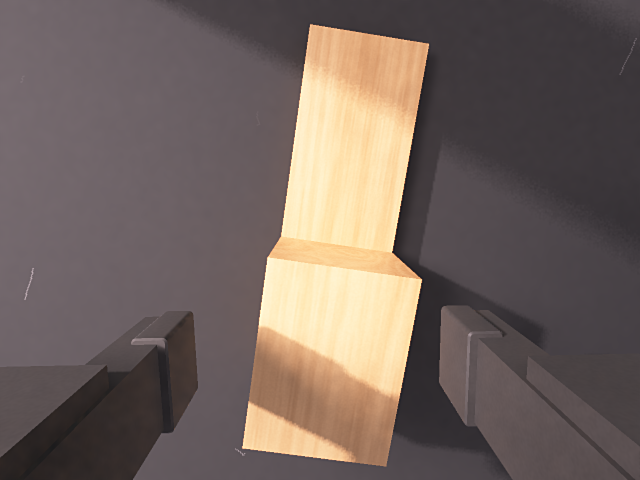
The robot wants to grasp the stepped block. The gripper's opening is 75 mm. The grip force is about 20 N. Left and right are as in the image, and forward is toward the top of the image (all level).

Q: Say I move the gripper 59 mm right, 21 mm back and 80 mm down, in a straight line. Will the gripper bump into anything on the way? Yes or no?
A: Yes

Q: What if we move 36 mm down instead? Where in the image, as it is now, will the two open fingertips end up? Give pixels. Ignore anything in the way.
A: [223, 312] and [411, 309]

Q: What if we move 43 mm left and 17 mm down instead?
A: [88, 330] and [303, 326]

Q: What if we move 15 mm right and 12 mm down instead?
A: [252, 335] and [474, 331]

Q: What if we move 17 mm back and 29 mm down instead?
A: [220, 361] and [413, 357]
